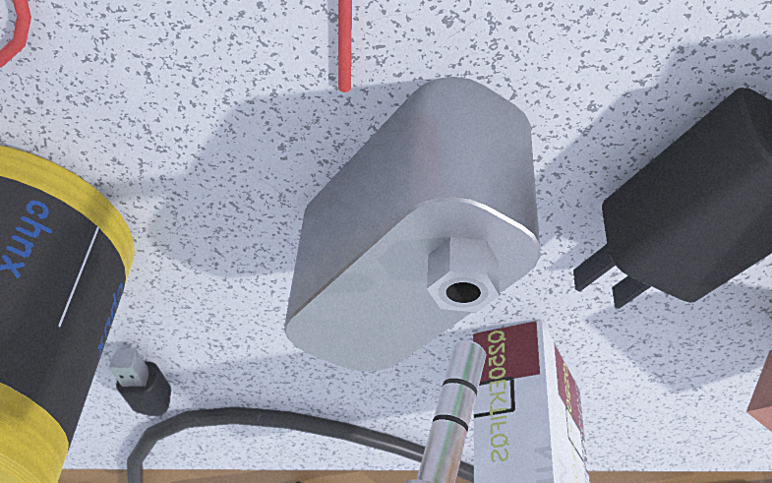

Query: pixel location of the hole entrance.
[463, 292]

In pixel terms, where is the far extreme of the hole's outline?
[463, 302]

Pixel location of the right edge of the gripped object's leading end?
[482, 349]

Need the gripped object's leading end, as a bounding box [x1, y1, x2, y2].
[458, 340, 482, 354]

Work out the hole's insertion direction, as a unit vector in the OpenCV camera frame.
[0.06, -0.77, 0.63]

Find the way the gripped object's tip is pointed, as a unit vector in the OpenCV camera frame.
[0.28, -0.74, 0.61]

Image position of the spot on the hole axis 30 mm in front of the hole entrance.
[462, 437]

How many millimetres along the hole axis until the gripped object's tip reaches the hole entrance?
9 mm

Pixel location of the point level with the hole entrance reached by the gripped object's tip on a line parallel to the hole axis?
[470, 307]

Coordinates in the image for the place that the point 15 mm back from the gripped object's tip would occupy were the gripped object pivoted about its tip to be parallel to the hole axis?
[470, 419]

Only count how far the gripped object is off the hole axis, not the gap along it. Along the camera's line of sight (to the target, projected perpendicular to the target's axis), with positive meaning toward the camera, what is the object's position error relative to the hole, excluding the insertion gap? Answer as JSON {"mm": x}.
{"mm": -5}

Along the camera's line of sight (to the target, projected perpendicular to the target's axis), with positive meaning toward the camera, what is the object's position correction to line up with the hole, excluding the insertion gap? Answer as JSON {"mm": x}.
{"mm": 5}

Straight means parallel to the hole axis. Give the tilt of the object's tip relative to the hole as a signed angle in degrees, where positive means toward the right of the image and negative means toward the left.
+12°

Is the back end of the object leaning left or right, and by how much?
Left, 12°
